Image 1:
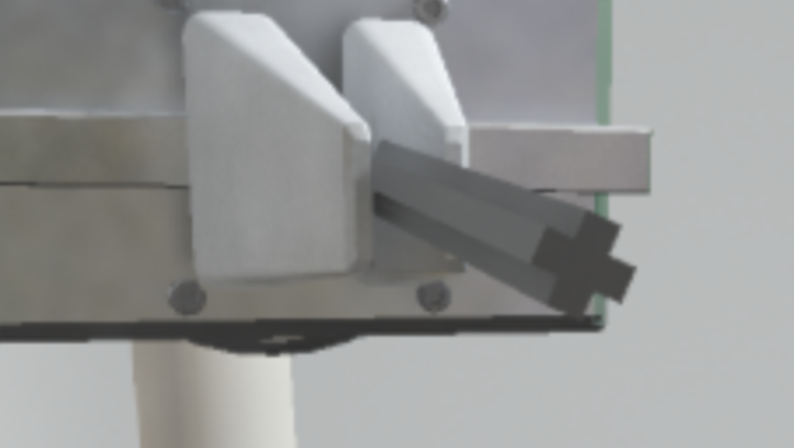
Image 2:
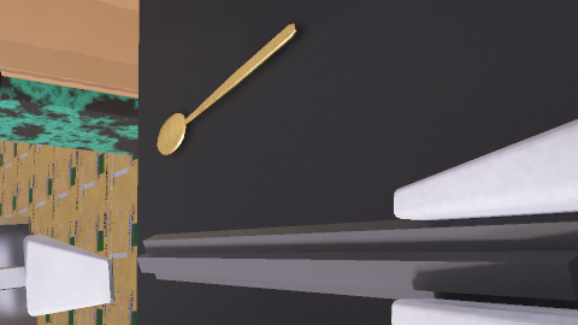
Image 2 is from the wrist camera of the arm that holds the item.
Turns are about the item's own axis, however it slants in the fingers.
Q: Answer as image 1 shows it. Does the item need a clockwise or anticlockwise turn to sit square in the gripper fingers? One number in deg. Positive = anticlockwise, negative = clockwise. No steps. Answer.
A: +23
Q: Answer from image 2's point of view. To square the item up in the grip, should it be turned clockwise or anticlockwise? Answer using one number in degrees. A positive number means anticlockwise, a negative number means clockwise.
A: -23
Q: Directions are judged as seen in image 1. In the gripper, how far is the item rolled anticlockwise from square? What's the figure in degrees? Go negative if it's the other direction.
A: -23
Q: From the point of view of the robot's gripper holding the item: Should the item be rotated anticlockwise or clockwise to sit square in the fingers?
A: Clockwise
